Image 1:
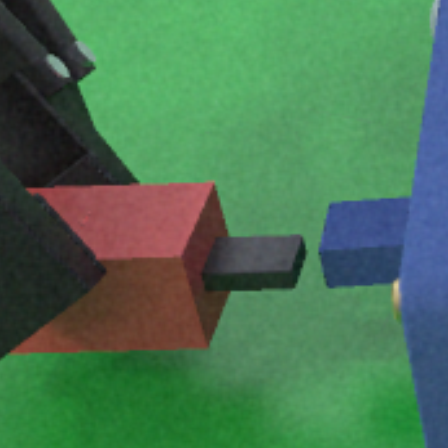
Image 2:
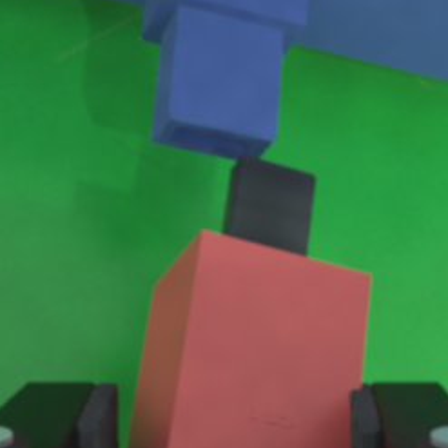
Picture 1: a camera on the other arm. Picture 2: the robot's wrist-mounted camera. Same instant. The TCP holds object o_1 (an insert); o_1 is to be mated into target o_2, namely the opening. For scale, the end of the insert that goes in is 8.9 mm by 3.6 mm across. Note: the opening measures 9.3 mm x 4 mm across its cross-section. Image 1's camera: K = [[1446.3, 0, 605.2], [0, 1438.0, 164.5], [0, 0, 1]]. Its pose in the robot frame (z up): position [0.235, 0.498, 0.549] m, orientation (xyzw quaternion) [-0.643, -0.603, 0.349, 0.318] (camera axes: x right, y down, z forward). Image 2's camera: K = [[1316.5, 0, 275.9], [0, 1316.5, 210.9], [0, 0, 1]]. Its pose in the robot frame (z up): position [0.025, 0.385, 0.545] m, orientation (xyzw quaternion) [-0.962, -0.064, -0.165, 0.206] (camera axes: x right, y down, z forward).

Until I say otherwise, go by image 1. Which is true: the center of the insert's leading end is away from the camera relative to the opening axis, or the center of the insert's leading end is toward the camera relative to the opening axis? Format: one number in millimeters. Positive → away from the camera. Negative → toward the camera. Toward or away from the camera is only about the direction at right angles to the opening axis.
-7

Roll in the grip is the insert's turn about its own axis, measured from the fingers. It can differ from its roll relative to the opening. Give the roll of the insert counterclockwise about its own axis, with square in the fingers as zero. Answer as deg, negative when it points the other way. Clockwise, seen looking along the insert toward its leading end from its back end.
-21

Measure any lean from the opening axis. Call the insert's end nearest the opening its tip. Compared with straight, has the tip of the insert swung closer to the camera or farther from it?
closer

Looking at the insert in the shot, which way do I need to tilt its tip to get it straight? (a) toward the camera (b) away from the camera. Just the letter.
b

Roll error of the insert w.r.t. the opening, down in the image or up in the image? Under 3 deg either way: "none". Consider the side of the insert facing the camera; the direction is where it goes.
none

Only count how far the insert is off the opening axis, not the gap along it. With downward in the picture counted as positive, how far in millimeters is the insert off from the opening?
+2 mm
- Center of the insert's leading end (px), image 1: (299,261)
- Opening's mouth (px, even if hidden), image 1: (327,244)
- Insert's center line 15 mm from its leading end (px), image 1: (199,264)
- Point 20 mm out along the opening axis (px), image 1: (195,253)
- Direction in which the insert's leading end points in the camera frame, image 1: [1.00, -0.03, -0.07]
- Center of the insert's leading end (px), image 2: (273,170)
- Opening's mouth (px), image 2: (213,142)
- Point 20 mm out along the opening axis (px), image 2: (198,313)
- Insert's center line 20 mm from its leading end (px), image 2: (250,342)
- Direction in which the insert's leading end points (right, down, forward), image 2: [0.12, -0.89, 0.44]
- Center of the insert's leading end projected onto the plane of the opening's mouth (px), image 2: (275,146)
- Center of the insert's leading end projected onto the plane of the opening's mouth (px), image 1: (318,260)
